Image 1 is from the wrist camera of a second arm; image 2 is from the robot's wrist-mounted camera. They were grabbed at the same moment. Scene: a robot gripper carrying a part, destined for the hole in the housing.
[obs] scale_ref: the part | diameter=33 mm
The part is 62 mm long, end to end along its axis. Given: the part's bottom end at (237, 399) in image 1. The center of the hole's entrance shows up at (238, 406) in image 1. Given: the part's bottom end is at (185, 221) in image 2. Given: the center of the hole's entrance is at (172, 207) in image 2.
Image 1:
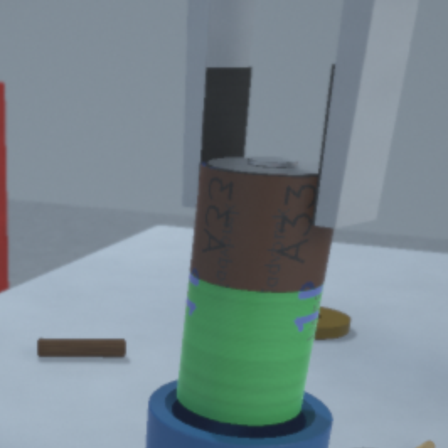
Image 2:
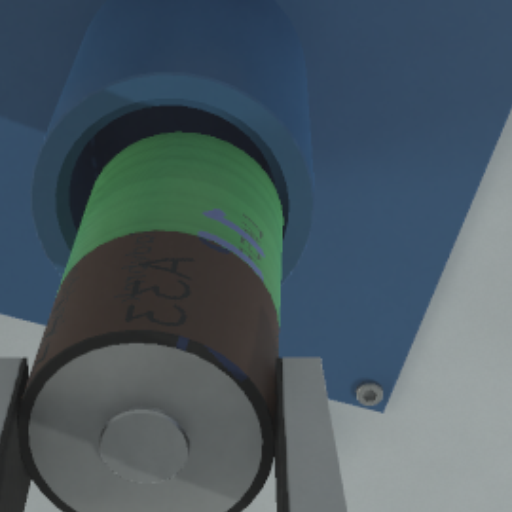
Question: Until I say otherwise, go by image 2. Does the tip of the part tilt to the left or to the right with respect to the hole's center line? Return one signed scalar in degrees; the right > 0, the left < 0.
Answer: 1.3

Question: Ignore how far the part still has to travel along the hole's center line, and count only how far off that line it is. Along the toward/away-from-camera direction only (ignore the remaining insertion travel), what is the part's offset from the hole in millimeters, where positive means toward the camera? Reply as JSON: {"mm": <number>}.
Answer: {"mm": -1.9}

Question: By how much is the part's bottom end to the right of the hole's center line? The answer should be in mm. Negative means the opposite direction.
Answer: 2.5

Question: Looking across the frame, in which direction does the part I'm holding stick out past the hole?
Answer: To the right.
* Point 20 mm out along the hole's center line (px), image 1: (247, 335)
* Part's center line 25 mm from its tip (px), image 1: (250, 311)
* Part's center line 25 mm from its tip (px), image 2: (171, 296)
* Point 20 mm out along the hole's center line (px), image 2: (163, 264)
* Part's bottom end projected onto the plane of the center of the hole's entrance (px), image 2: (185, 219)
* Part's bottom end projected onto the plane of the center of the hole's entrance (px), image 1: (237, 401)
